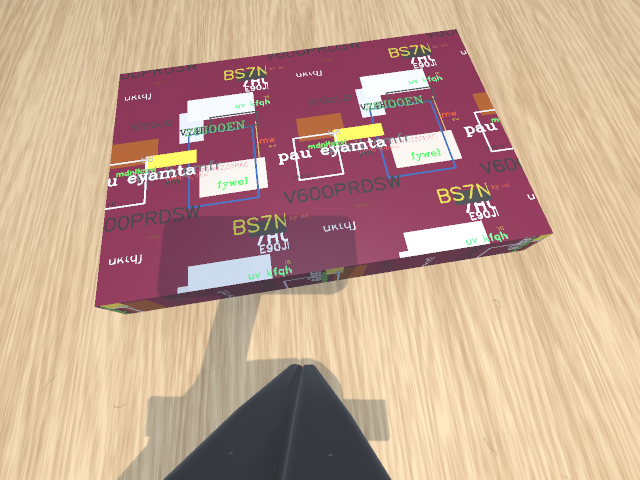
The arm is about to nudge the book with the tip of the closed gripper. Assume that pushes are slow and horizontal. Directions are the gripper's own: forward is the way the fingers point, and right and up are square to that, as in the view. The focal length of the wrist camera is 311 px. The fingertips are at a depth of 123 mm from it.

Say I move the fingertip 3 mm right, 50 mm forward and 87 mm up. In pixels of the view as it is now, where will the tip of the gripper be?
(315, 158)

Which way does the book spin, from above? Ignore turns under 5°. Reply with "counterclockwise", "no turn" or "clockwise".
no turn
